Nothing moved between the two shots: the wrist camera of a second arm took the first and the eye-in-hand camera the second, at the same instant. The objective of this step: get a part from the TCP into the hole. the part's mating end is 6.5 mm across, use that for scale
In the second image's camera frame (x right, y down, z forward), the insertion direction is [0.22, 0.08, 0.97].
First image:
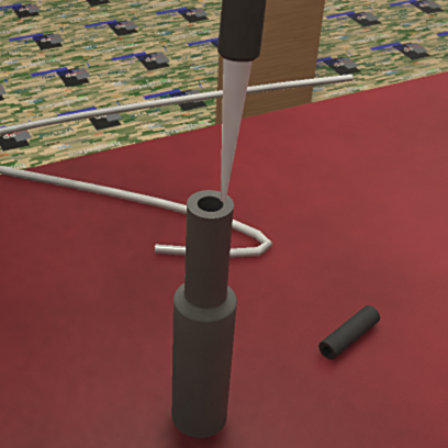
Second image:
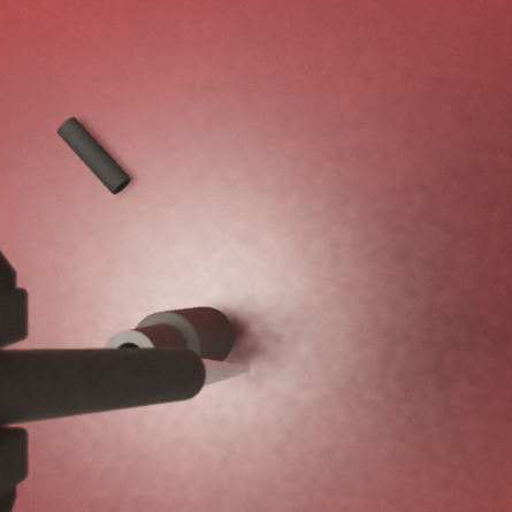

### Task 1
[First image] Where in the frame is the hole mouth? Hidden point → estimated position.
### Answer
[210, 203]
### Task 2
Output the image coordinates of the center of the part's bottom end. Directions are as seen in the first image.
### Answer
[223, 200]
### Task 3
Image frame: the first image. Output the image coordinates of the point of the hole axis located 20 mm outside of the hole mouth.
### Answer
[213, 147]
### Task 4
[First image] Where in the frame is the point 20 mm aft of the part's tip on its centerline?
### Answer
[231, 123]
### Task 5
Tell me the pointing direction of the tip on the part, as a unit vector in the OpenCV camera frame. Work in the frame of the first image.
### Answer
[-0.05, 0.88, 0.48]
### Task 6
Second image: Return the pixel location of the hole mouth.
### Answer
[128, 358]
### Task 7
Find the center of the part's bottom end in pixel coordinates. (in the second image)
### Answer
[247, 369]
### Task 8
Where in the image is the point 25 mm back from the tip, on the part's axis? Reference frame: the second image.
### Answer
[204, 372]
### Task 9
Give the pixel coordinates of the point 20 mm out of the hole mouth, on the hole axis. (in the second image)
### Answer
[106, 365]
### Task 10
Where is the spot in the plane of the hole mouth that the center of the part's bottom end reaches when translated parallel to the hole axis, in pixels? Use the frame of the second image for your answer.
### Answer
[263, 359]
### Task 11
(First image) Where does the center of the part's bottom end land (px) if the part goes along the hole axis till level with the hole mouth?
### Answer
[217, 279]
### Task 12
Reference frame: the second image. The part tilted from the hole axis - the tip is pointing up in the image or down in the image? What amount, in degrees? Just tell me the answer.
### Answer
3 deg down
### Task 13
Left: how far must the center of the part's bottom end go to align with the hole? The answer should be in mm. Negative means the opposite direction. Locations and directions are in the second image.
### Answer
33.4
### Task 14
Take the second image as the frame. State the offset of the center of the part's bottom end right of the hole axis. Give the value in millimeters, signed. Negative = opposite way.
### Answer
33.4
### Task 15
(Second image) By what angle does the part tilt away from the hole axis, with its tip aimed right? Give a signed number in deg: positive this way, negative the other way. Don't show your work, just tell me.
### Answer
11
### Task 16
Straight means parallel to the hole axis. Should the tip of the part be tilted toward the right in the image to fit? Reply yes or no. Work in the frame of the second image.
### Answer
no
